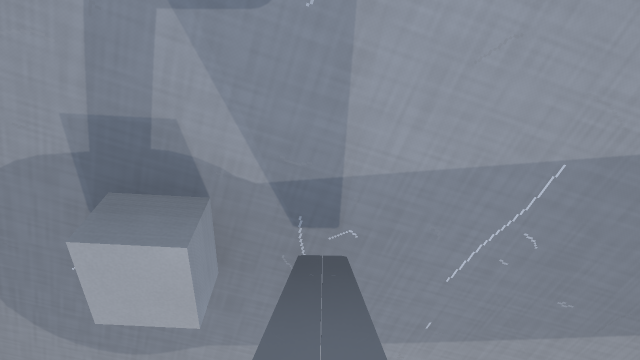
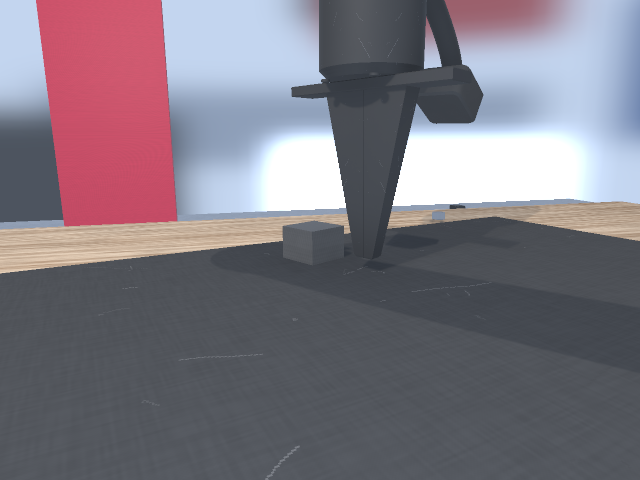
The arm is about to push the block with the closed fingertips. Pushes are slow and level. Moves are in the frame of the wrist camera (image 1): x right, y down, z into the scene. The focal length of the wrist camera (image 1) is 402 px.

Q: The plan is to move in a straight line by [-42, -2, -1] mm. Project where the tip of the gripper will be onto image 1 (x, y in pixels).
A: [177, 256]

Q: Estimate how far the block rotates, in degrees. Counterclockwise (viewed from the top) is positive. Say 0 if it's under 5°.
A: 0

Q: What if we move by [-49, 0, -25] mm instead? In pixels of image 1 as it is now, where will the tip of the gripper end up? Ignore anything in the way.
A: [107, 287]

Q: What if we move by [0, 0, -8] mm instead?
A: [322, 269]
